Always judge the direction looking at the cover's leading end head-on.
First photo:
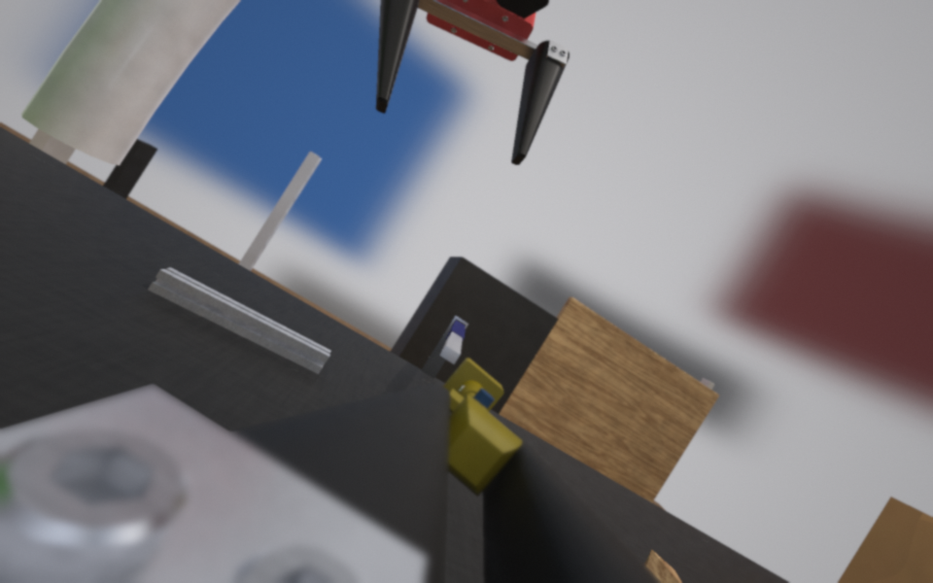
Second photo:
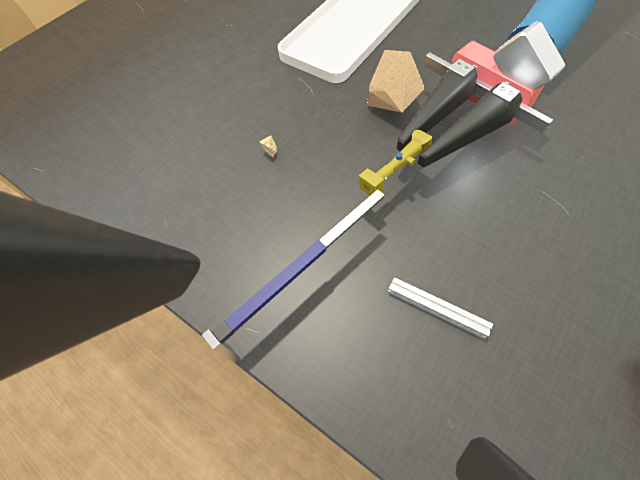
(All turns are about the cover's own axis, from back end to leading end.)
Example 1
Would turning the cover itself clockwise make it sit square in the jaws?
yes
